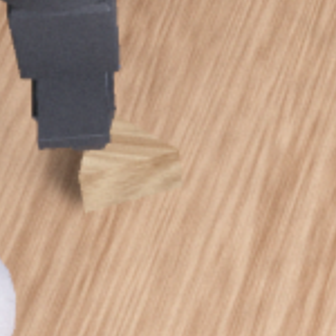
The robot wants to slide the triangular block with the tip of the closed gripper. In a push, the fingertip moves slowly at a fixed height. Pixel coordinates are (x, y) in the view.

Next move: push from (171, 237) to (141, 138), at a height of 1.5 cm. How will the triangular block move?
It slides, and turns counterclockwise by about 65° (seen from above).
